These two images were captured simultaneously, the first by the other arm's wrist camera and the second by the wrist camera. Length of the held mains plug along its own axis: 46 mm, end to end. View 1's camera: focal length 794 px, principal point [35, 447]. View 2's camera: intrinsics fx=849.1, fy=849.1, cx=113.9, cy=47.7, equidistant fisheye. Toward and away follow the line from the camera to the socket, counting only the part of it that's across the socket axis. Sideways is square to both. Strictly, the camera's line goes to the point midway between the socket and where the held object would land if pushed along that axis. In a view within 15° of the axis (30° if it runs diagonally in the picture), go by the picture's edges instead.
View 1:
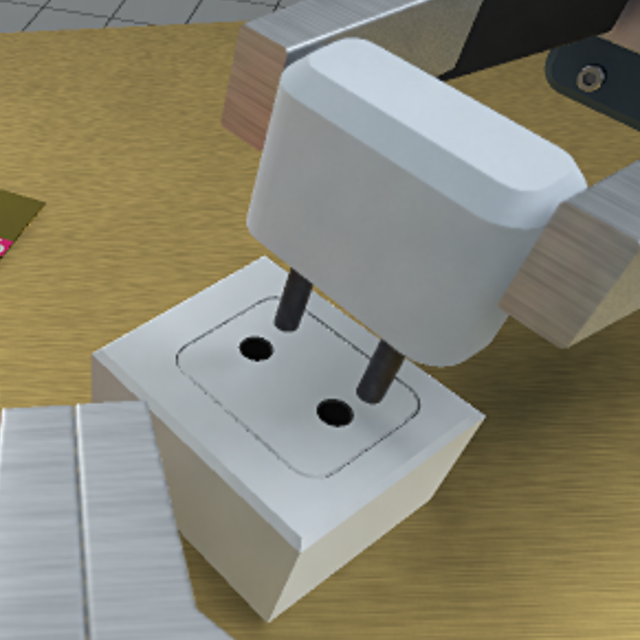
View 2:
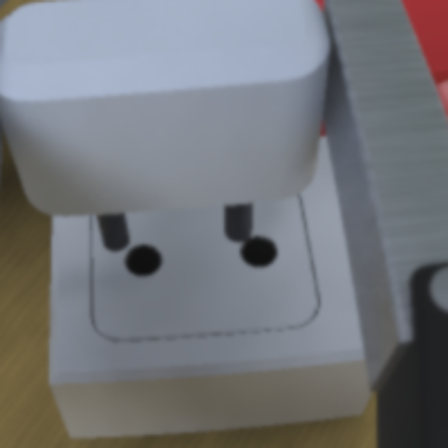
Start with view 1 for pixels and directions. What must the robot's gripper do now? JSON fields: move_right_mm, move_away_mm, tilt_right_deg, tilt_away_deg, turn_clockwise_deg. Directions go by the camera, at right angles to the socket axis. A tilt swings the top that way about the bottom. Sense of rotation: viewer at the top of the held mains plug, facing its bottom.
{"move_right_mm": -3.8, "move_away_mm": 1.0, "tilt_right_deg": -2, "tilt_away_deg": 1, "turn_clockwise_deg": -1}
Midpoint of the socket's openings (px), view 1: [294, 379]
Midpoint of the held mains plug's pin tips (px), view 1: [325, 359]
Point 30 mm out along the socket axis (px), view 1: [338, 247]
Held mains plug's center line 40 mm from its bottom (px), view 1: [413, 152]
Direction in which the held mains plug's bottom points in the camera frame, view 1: [0.03, 0.56, 0.83]
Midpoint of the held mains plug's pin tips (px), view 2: [177, 237]
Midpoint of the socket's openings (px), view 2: [201, 256]
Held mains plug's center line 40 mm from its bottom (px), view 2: [157, 60]
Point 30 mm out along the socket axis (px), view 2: [201, 144]
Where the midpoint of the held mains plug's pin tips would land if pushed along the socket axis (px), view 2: [178, 263]
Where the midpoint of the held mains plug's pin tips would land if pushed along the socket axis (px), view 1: [314, 389]

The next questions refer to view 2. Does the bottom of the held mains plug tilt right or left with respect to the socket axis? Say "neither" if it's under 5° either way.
neither

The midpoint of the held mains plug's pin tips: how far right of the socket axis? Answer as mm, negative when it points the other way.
-3.8

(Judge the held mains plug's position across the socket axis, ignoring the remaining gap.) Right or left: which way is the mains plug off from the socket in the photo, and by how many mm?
Left, 3.8 mm
